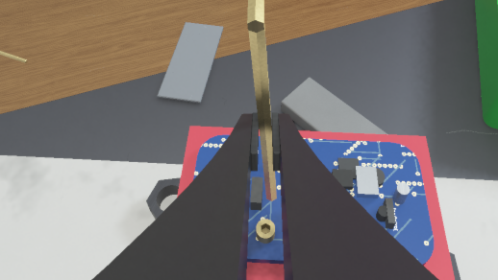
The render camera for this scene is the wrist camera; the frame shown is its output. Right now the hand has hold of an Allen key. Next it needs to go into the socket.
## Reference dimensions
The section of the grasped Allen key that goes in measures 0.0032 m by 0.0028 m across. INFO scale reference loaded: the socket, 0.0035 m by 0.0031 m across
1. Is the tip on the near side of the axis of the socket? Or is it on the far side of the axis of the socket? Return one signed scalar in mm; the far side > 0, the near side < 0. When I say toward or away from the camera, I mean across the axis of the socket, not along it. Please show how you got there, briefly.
Tip at [271, 196], socket at [265, 228]
Gap along the axis ≈ 36.8 mm
Pushed straight in, it lands at [270, 244]
Its miss has a component of 15.8 px to the near side
Scale that way ≈ 3.06 px/mm
Offset = 15.8 / 3.06 = 5.2 mm
Answer: -5.2
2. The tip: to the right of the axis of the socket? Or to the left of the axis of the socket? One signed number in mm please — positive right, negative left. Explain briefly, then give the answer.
Tip at [271, 196], socket at [265, 228]
Gap along the axis ≈ 36.8 mm
Pushed straight in, it lands at [270, 244]
Its miss has a component of 5.2 px right
Scale that way ≈ 2.99 px/mm
Offset = 5.2 / 2.99 = 1.7 mm
Answer: 1.7
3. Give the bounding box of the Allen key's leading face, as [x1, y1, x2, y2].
[266, 190, 276, 201]
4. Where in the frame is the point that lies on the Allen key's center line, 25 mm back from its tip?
[267, 151]
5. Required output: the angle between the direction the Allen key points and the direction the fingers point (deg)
59
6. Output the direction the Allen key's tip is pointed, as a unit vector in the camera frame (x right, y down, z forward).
[0.05, 0.69, 0.72]
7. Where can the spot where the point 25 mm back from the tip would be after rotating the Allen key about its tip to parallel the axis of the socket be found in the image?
[272, 150]
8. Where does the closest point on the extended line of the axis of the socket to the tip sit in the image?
[265, 178]
